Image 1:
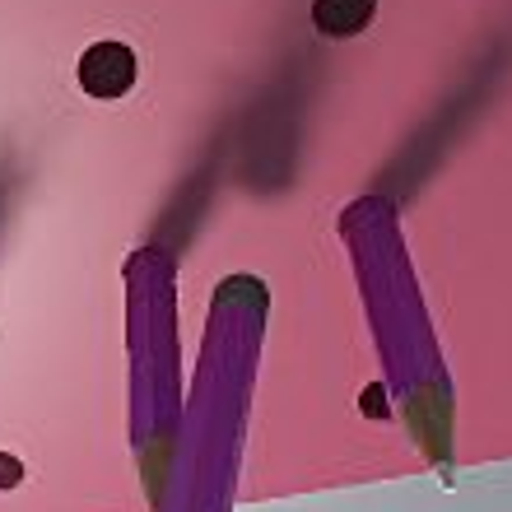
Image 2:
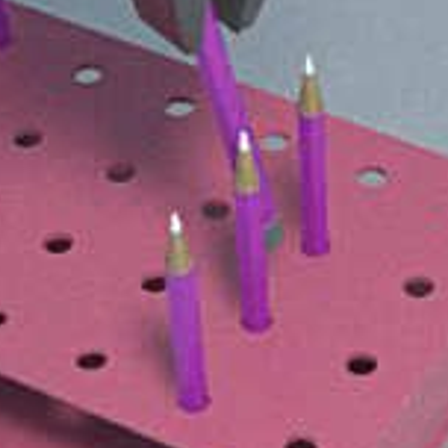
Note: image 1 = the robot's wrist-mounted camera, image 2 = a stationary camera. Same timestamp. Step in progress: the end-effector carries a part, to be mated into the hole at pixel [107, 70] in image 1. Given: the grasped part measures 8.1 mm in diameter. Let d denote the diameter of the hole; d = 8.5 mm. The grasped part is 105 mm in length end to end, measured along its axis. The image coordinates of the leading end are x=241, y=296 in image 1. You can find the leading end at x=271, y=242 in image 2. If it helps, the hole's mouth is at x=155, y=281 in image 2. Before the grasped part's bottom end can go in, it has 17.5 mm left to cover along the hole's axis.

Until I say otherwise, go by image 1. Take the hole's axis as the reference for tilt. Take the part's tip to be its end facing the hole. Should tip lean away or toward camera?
toward

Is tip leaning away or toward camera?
away

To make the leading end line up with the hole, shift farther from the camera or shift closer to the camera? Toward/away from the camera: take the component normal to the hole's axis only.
Closer

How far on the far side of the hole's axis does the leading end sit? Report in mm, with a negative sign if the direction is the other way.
28.6
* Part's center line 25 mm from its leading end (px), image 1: x=223, y=379
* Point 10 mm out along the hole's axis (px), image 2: x=152, y=255
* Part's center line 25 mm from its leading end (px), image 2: x=250, y=178
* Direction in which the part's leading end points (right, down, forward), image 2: [0.21, 0.55, 0.81]
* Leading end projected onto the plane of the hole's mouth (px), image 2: x=274, y=288
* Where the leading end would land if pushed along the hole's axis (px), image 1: x=232, y=238
